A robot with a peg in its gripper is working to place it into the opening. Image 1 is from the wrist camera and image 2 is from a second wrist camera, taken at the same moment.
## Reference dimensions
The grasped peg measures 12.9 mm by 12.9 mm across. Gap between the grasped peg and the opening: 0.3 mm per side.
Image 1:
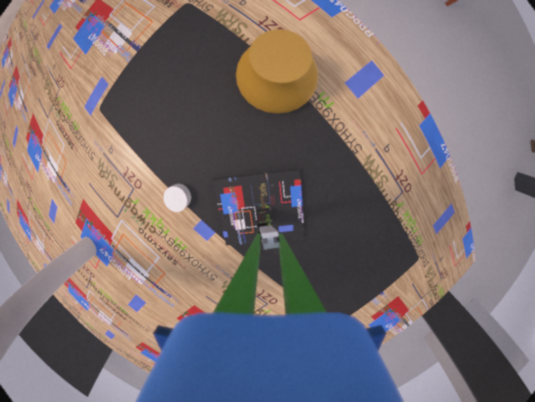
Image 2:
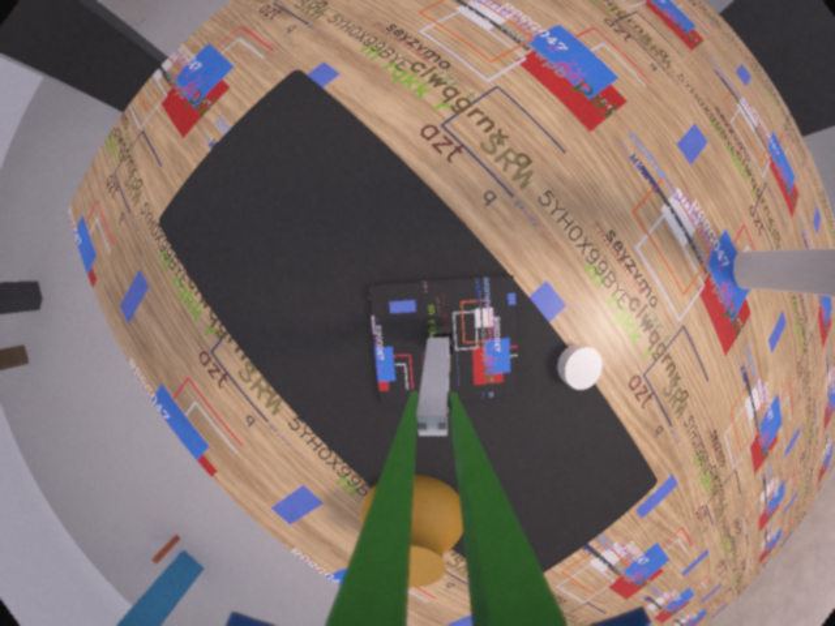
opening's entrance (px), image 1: (263, 228)
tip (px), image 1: (266, 231)
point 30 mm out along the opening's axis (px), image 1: (263, 240)
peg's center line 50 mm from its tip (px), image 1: (269, 237)
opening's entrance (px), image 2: (443, 343)
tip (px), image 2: (438, 346)
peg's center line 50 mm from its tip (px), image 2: (434, 397)
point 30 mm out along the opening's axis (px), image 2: (445, 352)
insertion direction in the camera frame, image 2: [0.02, -0.08, 1.00]
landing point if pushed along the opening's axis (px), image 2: (438, 343)
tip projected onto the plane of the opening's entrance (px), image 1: (266, 228)
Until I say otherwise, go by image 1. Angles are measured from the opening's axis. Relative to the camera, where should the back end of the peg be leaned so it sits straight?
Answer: Away from the camera
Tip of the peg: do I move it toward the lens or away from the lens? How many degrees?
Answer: Toward the lens, 21°
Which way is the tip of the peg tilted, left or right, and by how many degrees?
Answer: Left, 3 degrees
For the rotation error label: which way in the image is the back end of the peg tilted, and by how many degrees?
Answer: Right, 3°
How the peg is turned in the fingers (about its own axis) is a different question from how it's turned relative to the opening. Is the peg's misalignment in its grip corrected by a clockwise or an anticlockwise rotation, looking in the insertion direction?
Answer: Clockwise
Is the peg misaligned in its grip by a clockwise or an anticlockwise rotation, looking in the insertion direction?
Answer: Anticlockwise
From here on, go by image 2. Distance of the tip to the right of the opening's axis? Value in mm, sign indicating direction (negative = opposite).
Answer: -3.1
